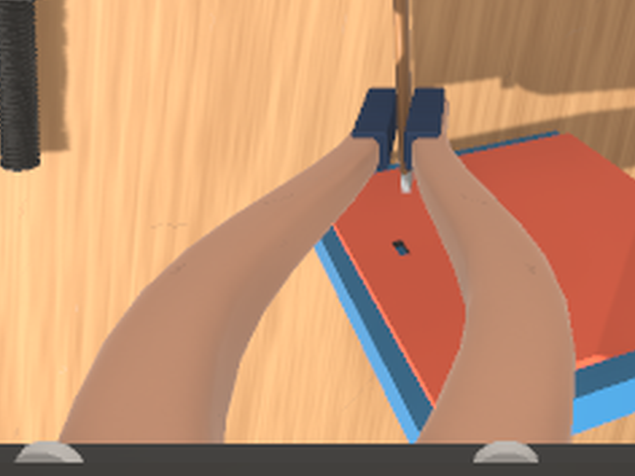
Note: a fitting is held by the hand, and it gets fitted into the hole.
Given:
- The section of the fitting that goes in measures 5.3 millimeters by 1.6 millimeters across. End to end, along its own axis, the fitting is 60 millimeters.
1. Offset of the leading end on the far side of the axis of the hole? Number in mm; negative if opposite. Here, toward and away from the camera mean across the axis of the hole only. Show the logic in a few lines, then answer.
Leading end at x=407, y=187, hole at x=400, y=247
Gap along the axis ≈ 13.9 mm
Pushed straight in, it lands at x=411, y=245
Its miss has a component of 1.4 px farther from the camera
Scale that way ≈ 2.44 px/mm
Offset = 1.4 / 2.44 = 0.6 mm
Answer: +0.6
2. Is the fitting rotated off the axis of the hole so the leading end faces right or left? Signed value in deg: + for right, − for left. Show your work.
Leading end at x=407, y=187
30 mm back along its center line: x=402, y=47
If it were straight, that would be at x=398, y=48
The difference has a component of 4.2 px right
At about 5.19 px/mm, that's 4.2 / 5.19 = 0.8 mm
Its rear end leans asin(0.8 / 30) = 2° that way, so its leading end points left
Answer: -2
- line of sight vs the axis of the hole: 59 degrees
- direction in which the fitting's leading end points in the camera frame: [0.00, 0.93, 0.36]
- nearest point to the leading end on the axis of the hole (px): x=396, y=189
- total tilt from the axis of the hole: 2 degrees
